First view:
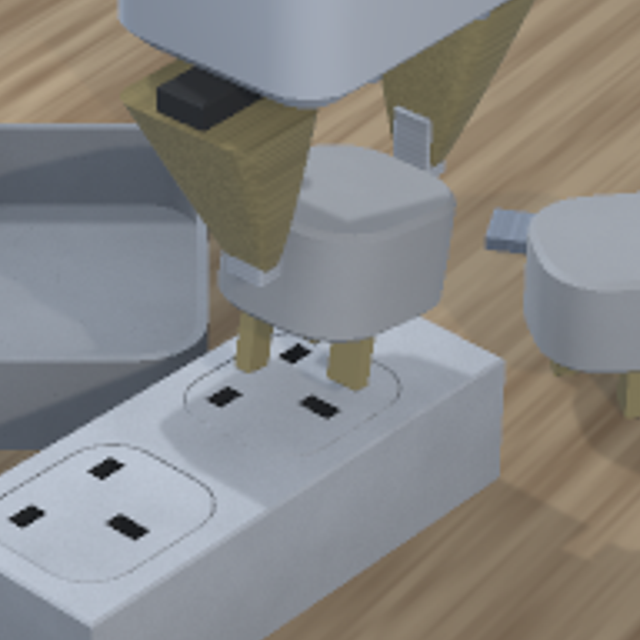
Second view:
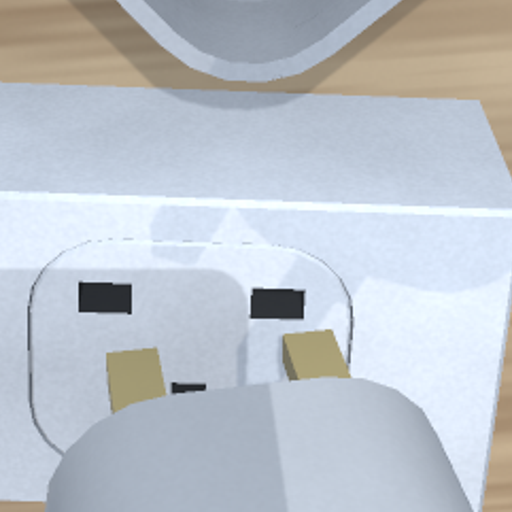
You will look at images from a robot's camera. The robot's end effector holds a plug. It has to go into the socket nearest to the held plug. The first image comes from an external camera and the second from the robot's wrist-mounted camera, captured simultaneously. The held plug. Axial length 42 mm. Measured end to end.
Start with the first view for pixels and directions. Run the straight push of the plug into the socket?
Not yet. Tilt the plug's rear end 6° to the left and 7° toward the viewer, pivoting on its leading end. Roll it 2° clockwise, as seen from its rear end. Move the plug 5 mm to the left and 1 mm toward the viewer. Then slide it straight in.
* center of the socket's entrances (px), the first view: (292, 392)
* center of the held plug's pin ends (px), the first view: (319, 370)
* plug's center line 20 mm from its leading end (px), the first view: (331, 284)
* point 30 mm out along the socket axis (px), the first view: (293, 273)
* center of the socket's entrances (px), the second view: (189, 362)
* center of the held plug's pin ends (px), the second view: (220, 413)
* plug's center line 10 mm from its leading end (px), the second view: (233, 468)
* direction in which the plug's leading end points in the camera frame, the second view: [-0.17, -0.36, 0.92]
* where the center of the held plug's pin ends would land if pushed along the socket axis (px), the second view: (220, 386)
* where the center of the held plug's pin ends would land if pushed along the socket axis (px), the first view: (318, 391)
